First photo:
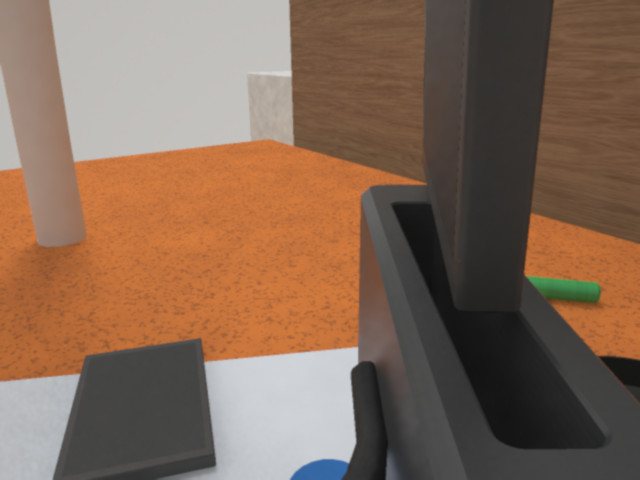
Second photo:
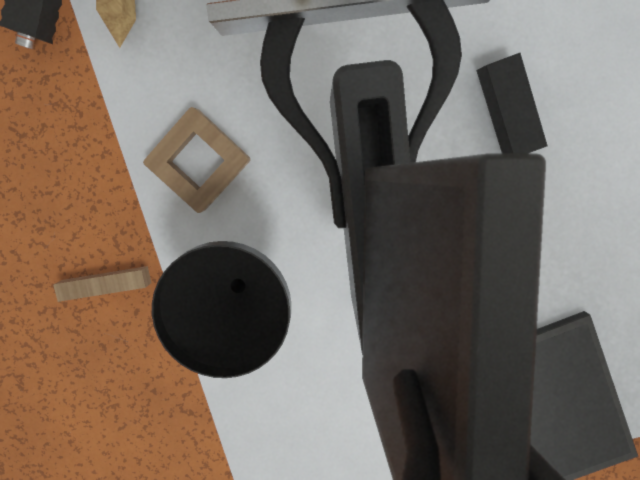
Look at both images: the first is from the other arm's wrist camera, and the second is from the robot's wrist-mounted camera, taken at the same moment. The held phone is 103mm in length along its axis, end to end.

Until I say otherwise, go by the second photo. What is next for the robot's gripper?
Tilt the held phone's back end 2° to the left and 3° toward the bottom of the picture, pivoting on its tip. Twist it 7° anticlockwise, as seen from its back end. Shift the held phone 2.4 mm to the right and 20.0 mm toward the top of the picture. Then guide it straight in.
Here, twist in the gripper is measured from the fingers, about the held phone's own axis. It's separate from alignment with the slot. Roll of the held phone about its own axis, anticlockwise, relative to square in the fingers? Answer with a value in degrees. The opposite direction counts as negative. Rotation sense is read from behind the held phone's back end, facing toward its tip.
-1
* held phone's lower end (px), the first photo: (454, 214)
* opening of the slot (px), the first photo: (453, 269)
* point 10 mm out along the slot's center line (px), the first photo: (459, 203)
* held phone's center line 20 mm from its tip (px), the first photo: (460, 99)
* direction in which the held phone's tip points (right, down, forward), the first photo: [0.06, 0.92, 0.39]
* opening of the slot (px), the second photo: (383, 212)
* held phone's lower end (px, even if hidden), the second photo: (375, 276)
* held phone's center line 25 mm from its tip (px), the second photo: (388, 294)
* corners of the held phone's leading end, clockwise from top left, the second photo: (366, 169), (387, 169), (383, 378), (363, 378)
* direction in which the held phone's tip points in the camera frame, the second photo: [-0.04, -0.12, 0.99]
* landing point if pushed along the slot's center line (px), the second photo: (374, 275)
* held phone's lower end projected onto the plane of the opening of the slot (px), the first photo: (453, 225)
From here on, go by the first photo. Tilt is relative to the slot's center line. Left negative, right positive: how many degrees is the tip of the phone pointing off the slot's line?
2°
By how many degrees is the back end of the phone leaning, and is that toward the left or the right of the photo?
2°, toward the left.
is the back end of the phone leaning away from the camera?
no
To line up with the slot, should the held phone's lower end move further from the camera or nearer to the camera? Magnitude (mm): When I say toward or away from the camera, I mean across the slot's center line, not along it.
nearer, 20.2 mm
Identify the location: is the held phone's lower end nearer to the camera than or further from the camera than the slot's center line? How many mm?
further, 20.2 mm
